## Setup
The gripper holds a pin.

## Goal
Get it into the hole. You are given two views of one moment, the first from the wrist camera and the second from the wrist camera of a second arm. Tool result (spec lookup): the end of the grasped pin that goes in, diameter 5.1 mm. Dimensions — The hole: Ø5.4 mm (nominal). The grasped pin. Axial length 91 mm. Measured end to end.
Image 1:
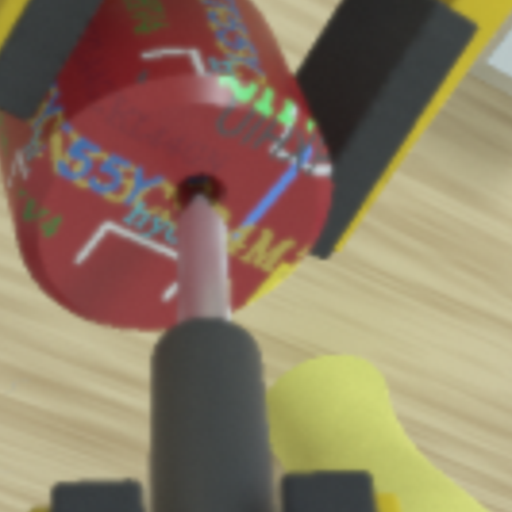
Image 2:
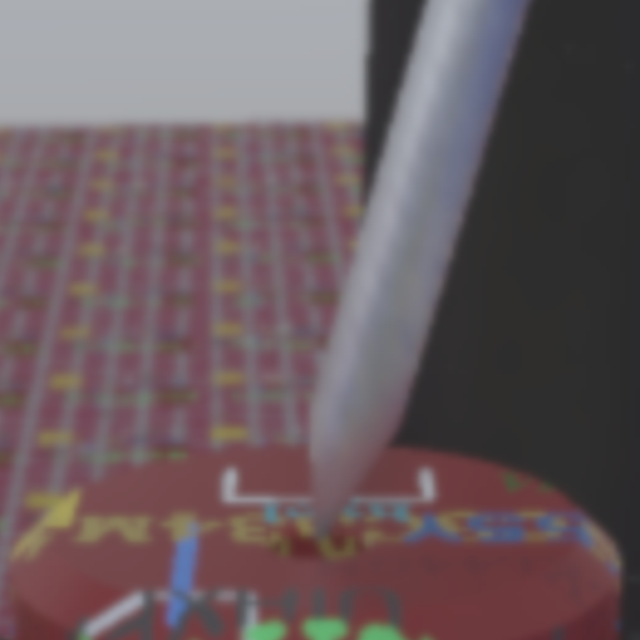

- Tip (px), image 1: [198, 197]
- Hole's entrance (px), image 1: [198, 196]
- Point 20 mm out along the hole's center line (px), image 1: [241, 315]
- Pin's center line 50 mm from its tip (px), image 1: [210, 455]
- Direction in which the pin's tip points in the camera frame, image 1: [0.00, -0.50, 0.86]
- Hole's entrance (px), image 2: [317, 540]
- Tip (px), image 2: [318, 536]
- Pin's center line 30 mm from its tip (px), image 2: [470, 26]
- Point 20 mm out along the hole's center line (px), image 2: [314, 193]
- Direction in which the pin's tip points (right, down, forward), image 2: [-0.26, 0.91, 0.33]
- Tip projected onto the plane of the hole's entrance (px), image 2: [318, 541]
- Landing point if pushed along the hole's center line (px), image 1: [198, 195]
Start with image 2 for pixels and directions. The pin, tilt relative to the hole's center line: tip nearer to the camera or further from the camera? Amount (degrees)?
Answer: Further, 3°
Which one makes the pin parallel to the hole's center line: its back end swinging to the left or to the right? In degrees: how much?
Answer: Left, 16°
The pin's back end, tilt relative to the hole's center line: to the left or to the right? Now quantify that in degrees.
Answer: Right, 16°
